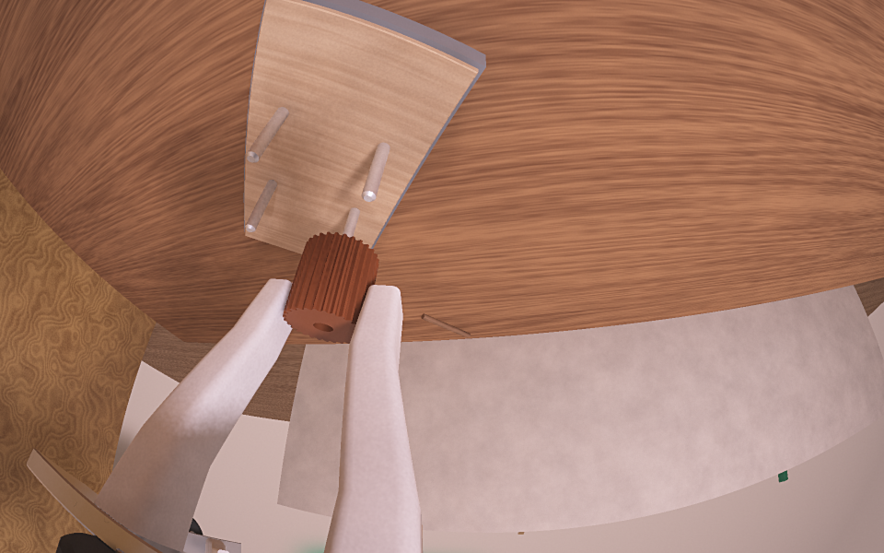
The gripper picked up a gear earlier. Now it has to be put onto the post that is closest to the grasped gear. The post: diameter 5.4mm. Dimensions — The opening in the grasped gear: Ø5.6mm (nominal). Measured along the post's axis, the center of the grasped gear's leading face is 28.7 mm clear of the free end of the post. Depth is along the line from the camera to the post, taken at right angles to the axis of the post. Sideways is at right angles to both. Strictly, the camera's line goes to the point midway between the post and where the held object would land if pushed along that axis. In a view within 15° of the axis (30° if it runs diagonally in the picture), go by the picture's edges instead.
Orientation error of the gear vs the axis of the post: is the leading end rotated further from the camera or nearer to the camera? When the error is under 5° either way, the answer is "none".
none
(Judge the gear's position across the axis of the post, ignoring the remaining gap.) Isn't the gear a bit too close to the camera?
Yes
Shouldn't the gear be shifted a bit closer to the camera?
No
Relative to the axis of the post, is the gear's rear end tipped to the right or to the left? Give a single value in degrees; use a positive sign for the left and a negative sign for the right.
0
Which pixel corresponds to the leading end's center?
[341, 256]
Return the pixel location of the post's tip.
[368, 198]
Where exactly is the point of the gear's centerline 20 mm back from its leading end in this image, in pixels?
[325, 316]
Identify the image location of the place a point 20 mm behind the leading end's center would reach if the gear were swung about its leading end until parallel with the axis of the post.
[326, 316]
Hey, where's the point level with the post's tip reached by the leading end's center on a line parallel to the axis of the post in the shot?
[362, 188]
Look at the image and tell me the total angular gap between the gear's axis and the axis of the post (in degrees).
0°
